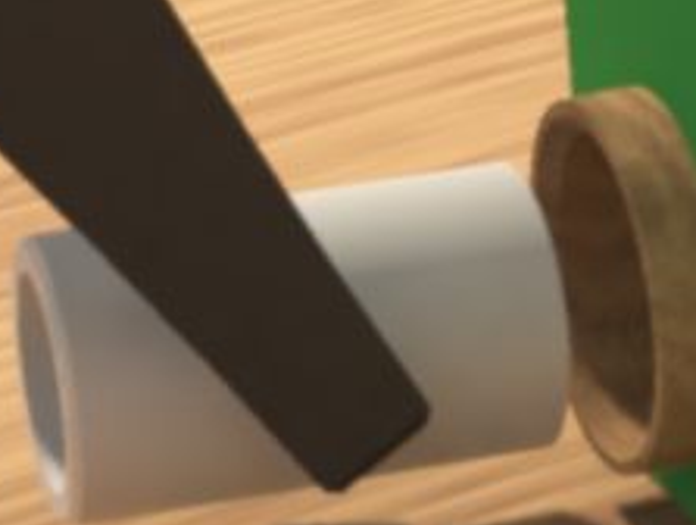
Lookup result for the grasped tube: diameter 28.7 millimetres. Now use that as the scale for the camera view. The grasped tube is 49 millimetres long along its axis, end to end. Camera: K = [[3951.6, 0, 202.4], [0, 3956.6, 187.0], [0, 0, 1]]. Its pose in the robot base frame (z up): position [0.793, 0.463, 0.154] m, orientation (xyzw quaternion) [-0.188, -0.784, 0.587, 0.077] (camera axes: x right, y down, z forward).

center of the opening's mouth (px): [592, 288]
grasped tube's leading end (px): [522, 305]
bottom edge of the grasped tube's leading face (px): [546, 448]
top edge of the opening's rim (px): [563, 135]
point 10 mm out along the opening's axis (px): [495, 305]
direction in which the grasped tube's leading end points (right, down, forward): [0.97, -0.15, 0.20]
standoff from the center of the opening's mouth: 5.6 mm
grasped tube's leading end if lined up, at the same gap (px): [538, 297]
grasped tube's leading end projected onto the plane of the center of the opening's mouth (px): [576, 295]
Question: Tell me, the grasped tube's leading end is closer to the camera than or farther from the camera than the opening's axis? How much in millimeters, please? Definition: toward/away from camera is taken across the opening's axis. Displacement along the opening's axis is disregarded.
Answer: 5.8 mm farther
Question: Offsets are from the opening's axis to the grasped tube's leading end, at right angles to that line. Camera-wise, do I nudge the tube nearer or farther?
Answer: nearer
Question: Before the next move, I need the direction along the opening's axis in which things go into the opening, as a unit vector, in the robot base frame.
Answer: [-0.99, 0.15, 0.00]
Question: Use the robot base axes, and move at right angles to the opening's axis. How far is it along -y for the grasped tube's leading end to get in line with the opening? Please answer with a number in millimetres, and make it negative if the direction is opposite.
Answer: -5.2
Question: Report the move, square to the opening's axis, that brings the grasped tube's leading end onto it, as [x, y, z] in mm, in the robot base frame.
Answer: [0.8, 5.2, 2.4]
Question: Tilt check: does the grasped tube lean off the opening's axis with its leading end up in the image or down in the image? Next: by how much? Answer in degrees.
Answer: 1° down
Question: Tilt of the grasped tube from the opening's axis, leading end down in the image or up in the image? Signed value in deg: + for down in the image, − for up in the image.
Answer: +1
